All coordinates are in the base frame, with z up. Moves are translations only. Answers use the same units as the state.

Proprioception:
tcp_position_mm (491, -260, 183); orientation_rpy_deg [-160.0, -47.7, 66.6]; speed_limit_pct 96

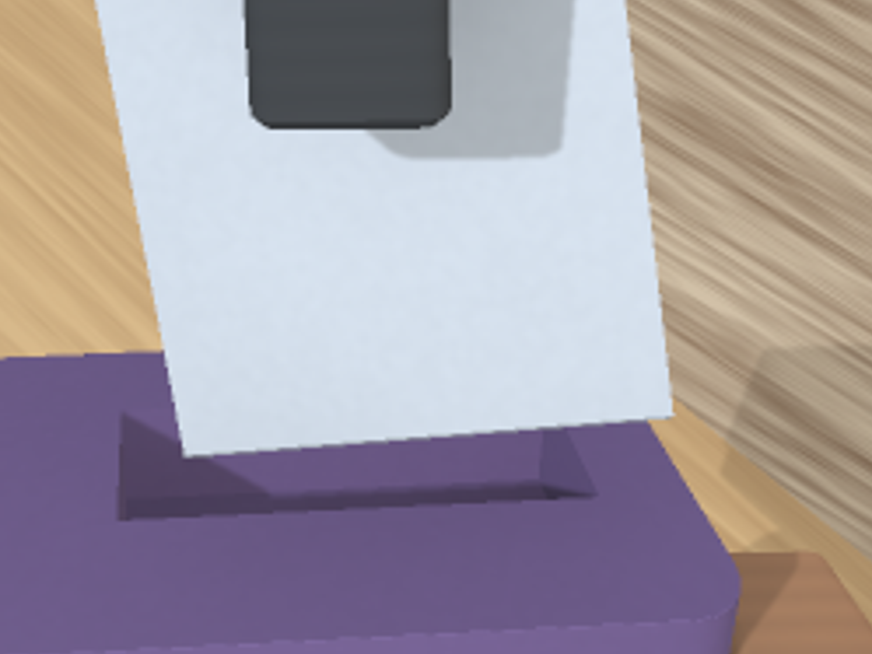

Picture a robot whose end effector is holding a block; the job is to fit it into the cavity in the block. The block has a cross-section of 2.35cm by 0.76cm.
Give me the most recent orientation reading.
[-160.0, -47.7, 66.6]
